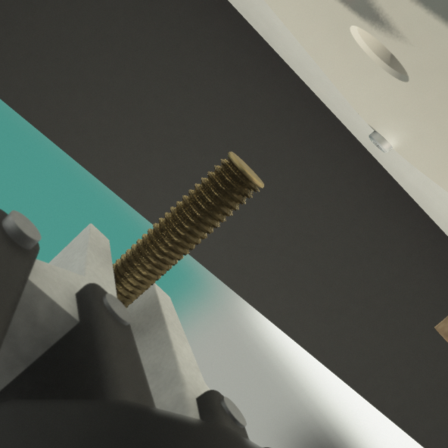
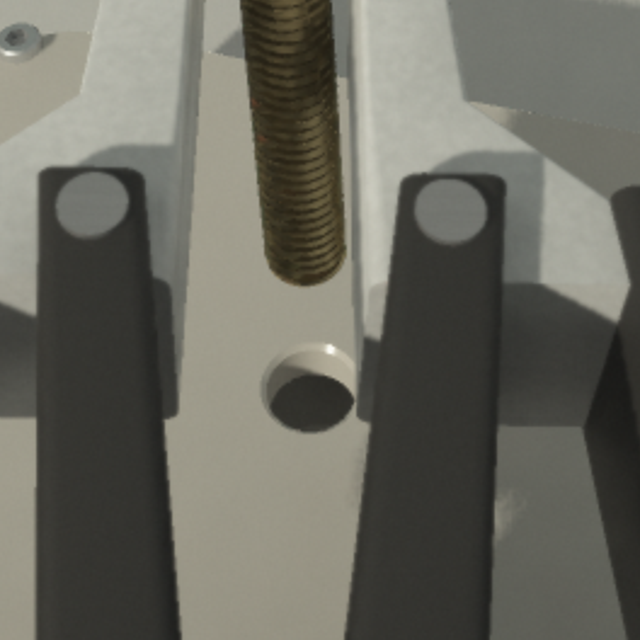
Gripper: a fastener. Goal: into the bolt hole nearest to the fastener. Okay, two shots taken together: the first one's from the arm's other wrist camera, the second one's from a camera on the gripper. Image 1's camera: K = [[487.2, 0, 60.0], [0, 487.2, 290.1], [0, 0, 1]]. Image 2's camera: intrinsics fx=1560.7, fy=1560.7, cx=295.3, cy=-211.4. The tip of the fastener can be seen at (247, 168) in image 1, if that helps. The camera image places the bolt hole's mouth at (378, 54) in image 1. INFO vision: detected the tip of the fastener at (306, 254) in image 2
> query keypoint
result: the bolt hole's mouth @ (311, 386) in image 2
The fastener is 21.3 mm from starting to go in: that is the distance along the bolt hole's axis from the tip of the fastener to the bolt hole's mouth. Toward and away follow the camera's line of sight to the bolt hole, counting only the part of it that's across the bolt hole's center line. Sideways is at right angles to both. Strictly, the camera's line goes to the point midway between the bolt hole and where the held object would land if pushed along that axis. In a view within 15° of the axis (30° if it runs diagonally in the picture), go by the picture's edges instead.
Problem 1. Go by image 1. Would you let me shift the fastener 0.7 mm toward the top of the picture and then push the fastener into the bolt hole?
Not yet. That move goes the wrong way. Move the fastener 0.7 mm toward the bottom of the picture. Then guide it straight in.
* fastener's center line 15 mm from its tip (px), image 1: (177, 233)
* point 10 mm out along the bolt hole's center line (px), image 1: (314, 113)
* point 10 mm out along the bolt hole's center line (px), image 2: (306, 329)
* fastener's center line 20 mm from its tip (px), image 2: (294, 113)
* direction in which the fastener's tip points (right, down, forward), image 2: [0.05, 0.81, 0.59]
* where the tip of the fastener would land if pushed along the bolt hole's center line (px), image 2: (316, 383)
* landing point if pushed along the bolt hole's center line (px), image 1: (375, 50)
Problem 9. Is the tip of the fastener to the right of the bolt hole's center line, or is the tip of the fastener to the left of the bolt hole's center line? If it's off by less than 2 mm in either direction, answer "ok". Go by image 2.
ok
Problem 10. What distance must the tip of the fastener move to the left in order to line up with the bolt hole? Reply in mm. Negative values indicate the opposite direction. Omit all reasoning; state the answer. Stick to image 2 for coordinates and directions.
0.6
